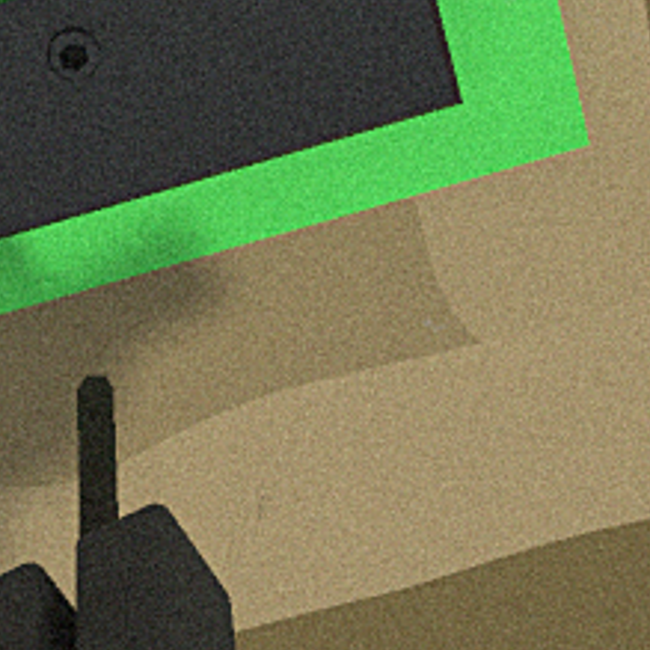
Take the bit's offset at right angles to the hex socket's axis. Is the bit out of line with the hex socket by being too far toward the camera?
No
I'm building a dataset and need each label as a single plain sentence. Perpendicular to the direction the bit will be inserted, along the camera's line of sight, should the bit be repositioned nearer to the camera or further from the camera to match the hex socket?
It should be repositioned nearer to the camera.
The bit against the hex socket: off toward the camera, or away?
away
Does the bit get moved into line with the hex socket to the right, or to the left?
left
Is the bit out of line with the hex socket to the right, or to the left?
right
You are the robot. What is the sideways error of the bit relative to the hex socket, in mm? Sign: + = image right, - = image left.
+2.8 mm
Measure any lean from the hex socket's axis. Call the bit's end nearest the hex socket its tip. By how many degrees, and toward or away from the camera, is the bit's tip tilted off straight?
3 degrees, toward the camera.
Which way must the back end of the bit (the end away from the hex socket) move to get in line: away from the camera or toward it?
Toward it
